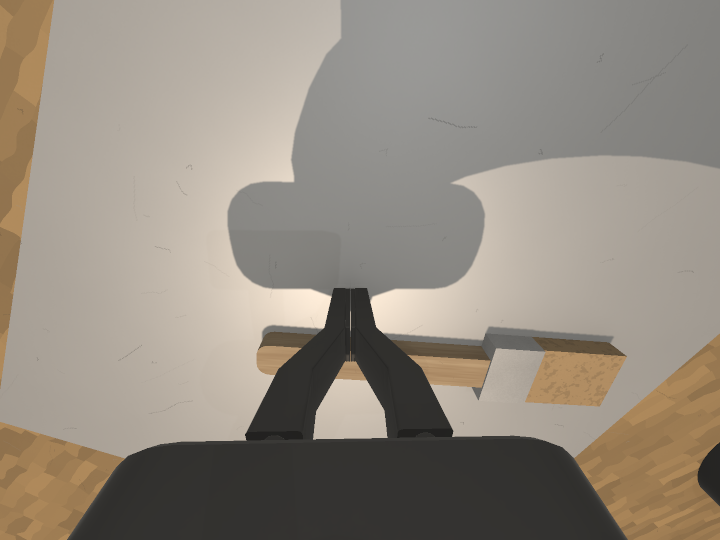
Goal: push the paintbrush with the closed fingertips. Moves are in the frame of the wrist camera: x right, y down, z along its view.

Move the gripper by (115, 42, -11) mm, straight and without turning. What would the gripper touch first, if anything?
Nothing
